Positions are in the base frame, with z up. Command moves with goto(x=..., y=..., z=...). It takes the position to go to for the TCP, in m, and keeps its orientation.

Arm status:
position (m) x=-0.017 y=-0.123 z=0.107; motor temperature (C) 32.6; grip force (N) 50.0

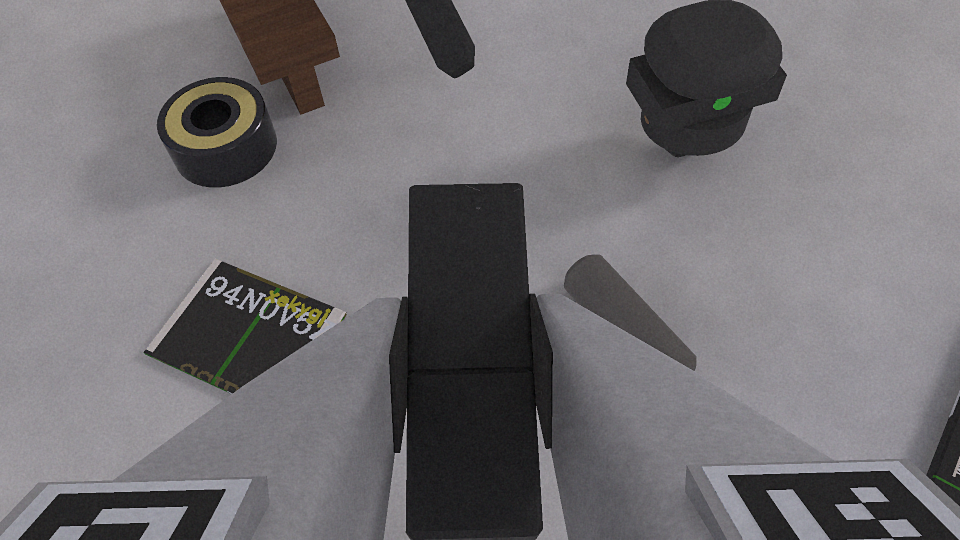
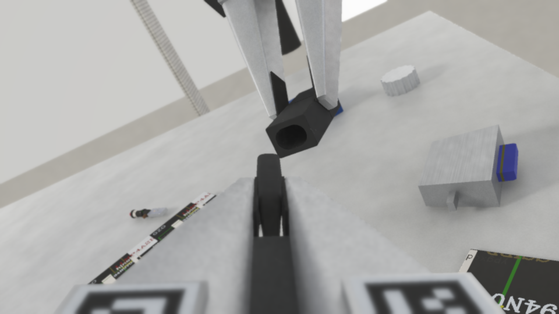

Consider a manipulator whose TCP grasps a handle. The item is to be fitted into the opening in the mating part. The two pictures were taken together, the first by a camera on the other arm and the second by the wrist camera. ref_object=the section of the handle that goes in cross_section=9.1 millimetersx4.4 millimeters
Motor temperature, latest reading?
32.6 C
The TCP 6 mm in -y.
goto(x=-0.017, y=-0.129, z=0.107)
